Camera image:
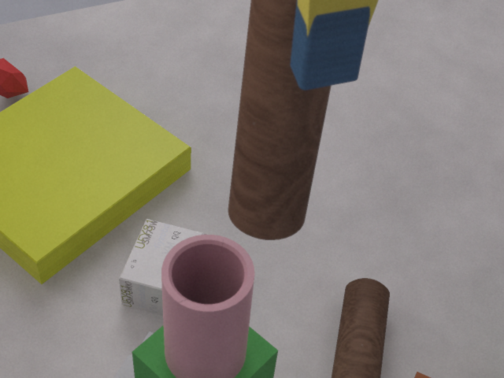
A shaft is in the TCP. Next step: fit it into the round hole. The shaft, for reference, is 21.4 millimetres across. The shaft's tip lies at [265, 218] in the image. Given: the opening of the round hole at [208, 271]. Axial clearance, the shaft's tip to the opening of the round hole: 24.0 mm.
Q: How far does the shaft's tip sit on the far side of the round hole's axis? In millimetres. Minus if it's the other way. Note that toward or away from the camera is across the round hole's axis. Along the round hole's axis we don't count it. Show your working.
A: Leading end at [265, 218], round hole at [208, 271]
Gap along the axis ≈ 24.0 mm
Pushed straight in, it lands at [260, 267]
Its miss has a component of 7.5 px away from the camera
Scale that way ≈ 2.77 px/mm
Offset = 7.5 / 2.77 = 2.7 mm
Answer: 2.7
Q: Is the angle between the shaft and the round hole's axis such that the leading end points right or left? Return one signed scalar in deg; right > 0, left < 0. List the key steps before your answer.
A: Leading end at [265, 218]
50 mm back along its center line: [289, 64]
If it were straight, that would be at [281, 83]
The difference has a component of 7.3 px right
At about 4.28 px/mm, that's 7.3 / 4.28 = 1.7 mm
Its upper end leans asin(1.7 / 50) = 2° that way, so its leading end points left
Answer: -2
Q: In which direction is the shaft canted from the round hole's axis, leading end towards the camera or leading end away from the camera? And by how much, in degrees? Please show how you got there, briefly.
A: If it were straight, the shaft would be seen about 39° from end-on
It's seen about 47° from end-on
Its upper end leans 47 - 39 = 8° away from the camera, so its leading end points towards the camera
Answer: Towards, 8°
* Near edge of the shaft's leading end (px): [265, 239]
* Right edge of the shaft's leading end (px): [296, 221]
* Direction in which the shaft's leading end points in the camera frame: [-0.10, 0.75, 0.65]
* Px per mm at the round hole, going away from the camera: 2.8
